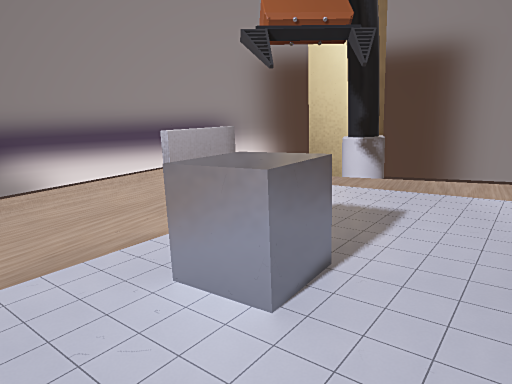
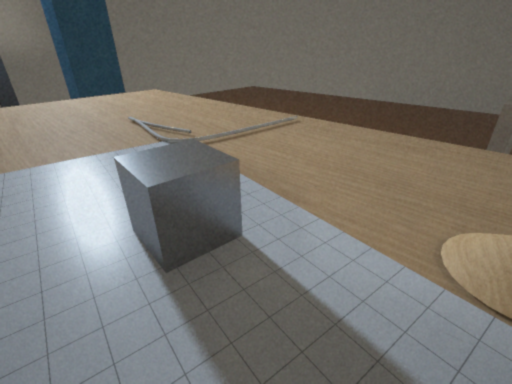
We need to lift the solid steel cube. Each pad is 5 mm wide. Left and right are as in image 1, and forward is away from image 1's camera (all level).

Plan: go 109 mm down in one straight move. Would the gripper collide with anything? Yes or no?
No
